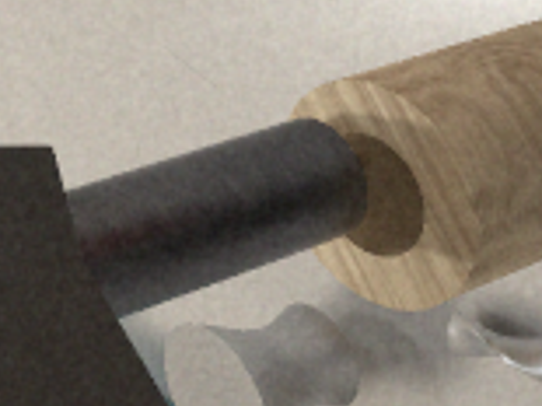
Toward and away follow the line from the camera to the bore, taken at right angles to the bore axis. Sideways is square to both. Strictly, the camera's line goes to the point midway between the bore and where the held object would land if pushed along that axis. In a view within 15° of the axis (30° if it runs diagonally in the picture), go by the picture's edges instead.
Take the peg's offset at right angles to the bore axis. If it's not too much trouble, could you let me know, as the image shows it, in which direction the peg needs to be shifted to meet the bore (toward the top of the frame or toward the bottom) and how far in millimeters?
Toward the bottom of the frame, 4.2 mm
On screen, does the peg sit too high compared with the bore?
Yes
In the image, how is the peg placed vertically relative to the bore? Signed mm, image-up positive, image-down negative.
+4.2 mm
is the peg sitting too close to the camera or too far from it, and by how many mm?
too far from the camera, 2.0 mm
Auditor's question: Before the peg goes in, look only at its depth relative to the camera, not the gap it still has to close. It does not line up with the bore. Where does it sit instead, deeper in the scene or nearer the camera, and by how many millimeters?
Deeper in the scene, 2.0 mm
